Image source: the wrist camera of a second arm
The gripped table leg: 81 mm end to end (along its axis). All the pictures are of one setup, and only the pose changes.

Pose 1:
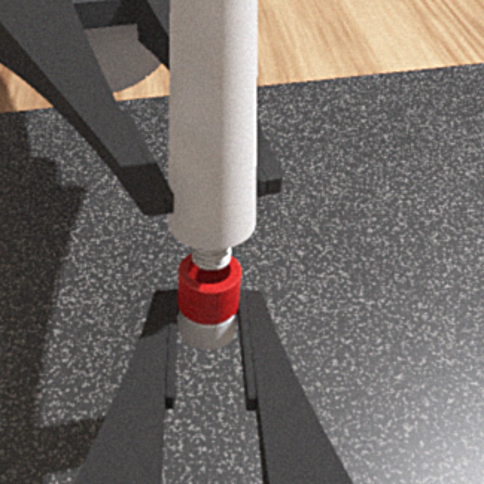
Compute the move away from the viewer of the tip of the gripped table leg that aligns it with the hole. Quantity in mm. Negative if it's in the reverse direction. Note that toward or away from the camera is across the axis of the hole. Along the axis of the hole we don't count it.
0.6
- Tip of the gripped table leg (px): (211, 257)
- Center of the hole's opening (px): (209, 269)
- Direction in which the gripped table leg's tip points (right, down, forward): [0.02, 0.69, 0.73]

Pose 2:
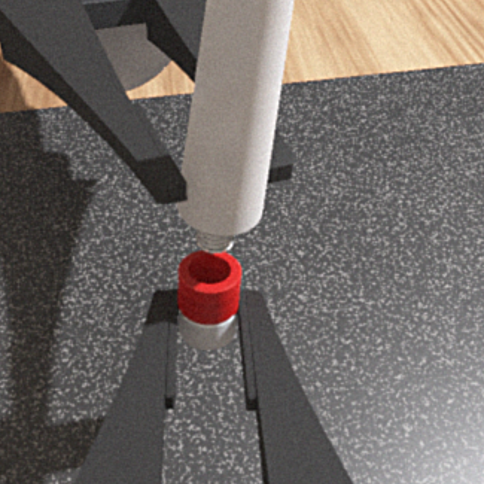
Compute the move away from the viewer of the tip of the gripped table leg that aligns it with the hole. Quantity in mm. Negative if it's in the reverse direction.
-4.9
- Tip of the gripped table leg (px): (214, 241)
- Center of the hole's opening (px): (209, 269)
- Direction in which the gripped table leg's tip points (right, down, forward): [-0.07, 0.64, 0.76]
